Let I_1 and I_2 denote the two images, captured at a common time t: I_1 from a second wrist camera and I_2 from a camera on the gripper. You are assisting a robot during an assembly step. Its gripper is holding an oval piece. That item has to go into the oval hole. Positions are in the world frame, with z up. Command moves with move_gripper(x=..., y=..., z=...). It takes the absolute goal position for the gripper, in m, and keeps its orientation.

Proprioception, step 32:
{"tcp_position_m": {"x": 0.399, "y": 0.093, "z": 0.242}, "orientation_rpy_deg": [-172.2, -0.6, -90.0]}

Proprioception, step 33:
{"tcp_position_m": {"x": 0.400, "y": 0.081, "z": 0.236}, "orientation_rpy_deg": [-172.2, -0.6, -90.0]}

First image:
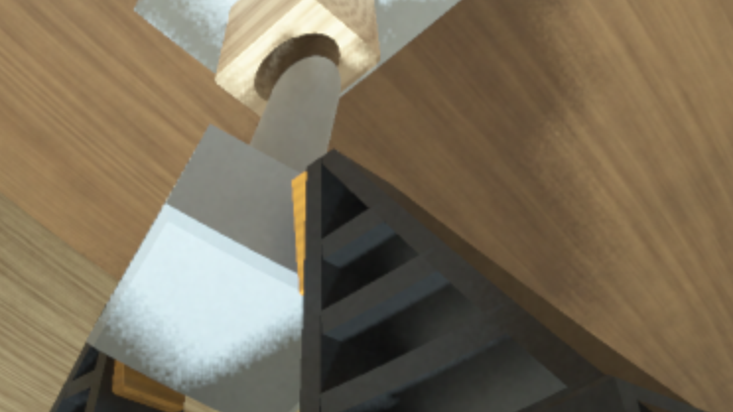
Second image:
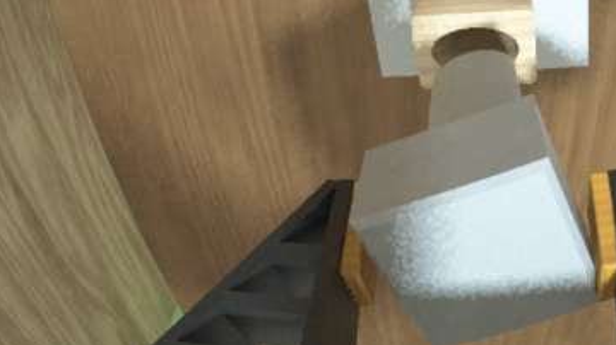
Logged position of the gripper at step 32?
{"x": 0.399, "y": 0.093, "z": 0.242}

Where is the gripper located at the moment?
{"x": 0.400, "y": 0.081, "z": 0.236}

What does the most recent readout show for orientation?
[-172.2, -0.6, -90.0]
